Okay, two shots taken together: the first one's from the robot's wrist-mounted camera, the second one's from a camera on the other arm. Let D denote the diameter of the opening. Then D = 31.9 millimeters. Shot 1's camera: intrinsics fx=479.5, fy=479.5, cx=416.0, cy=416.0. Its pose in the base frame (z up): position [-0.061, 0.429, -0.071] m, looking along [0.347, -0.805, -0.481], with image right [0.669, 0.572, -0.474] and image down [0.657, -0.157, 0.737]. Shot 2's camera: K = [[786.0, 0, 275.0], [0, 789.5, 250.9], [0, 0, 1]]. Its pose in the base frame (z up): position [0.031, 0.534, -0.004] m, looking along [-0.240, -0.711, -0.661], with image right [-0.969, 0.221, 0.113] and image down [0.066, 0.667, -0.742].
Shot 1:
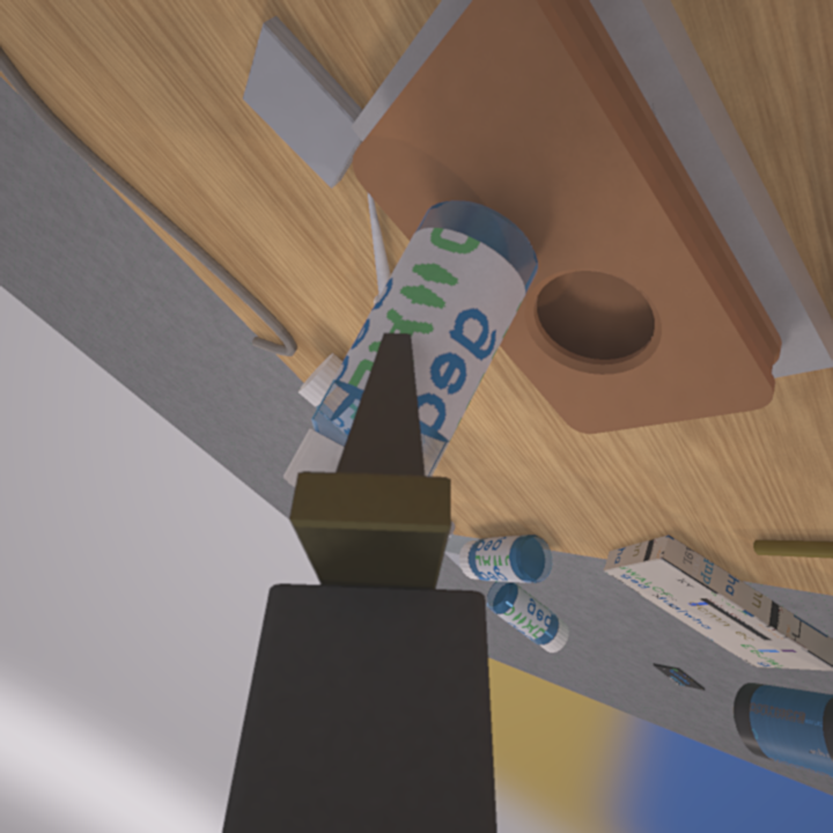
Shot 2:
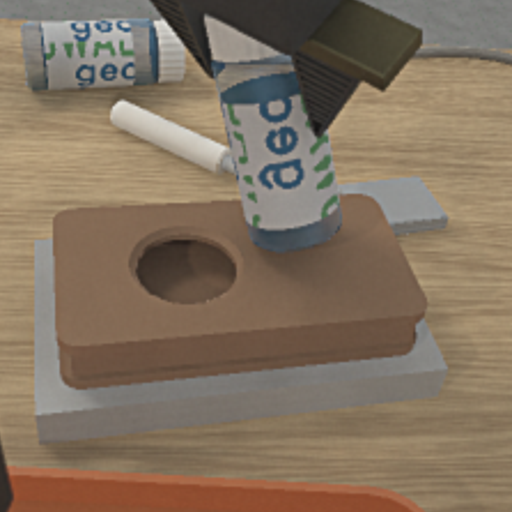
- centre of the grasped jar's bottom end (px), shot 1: x=483, y=239
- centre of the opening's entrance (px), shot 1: x=588, y=326
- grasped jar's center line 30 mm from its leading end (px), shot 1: x=427, y=344
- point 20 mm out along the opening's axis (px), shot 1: x=564, y=378
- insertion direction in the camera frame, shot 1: [0.47, -0.74, 0.48]
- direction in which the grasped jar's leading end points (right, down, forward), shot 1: [0.46, -0.88, 0.12]
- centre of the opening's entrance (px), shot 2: x=187, y=262
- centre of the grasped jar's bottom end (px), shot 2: x=296, y=232
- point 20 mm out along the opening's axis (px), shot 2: x=189, y=213
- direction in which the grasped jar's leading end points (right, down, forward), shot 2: [0.18, 0.88, 0.45]
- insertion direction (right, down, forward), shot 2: [-0.11, 0.74, 0.66]
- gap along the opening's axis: 5.2 mm
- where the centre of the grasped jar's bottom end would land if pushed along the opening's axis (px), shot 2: x=294, y=244
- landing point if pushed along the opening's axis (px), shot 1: x=492, y=227

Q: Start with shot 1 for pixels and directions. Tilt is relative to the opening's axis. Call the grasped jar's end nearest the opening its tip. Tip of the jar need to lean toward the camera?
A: No

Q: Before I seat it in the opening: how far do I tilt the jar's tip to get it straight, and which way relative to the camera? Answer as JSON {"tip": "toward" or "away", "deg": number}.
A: {"tip": "away", "deg": 22.3}

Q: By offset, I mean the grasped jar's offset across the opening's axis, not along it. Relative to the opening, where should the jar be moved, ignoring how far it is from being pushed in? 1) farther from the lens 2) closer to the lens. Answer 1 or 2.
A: 1

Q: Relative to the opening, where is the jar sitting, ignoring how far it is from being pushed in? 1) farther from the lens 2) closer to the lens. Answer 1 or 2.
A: 2

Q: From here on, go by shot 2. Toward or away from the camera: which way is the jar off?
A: Away from the camera
